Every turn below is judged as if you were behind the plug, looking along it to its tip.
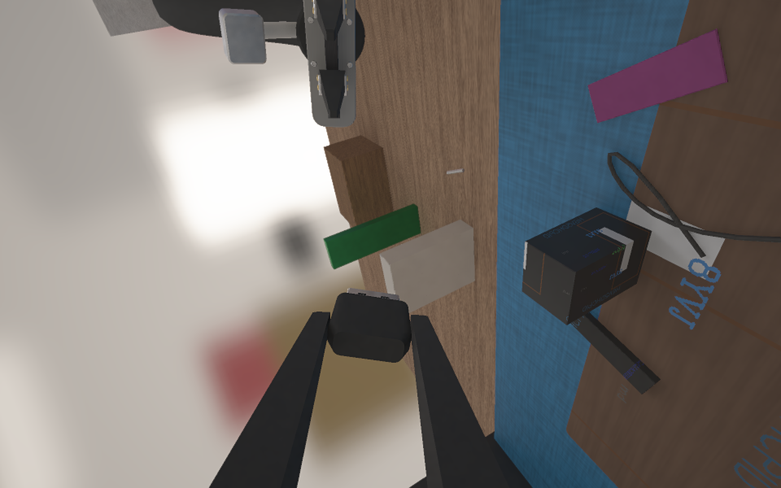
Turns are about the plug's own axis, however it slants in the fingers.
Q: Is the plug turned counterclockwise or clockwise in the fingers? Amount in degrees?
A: Clockwise, 6°
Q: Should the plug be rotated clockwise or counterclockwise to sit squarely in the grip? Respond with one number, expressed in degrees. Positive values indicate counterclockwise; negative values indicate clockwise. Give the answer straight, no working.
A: 6
